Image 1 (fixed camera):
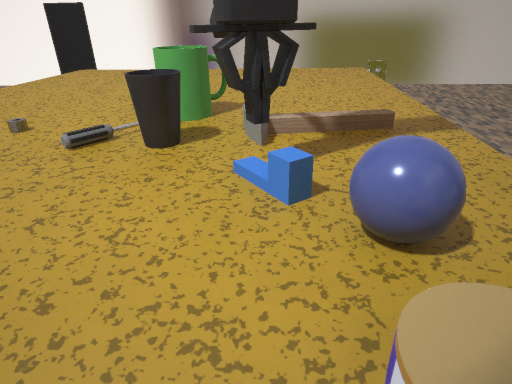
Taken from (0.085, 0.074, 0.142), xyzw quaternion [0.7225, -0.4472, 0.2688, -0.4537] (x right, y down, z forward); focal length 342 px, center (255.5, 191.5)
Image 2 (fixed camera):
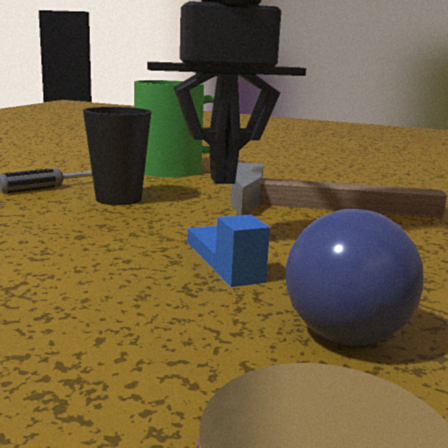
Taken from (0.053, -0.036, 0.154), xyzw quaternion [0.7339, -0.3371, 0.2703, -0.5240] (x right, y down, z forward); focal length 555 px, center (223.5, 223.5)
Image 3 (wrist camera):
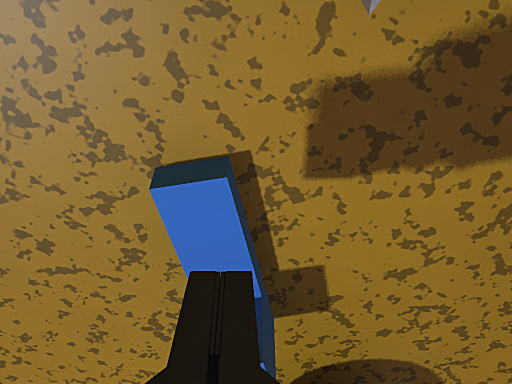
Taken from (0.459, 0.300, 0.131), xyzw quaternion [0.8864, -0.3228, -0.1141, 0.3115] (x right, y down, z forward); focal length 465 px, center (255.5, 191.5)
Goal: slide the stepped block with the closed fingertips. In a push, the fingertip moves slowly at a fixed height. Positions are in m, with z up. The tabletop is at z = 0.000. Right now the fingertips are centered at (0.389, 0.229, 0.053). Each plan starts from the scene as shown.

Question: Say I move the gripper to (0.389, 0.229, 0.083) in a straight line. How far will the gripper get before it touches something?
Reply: All the way

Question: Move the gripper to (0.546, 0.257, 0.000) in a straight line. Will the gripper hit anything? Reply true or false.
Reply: true

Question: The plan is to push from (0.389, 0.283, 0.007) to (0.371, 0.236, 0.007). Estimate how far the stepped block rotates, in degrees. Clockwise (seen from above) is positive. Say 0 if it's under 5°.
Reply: 0

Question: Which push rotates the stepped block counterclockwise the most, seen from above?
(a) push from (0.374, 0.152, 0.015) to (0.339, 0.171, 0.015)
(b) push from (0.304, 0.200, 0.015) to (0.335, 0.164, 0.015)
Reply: (b)
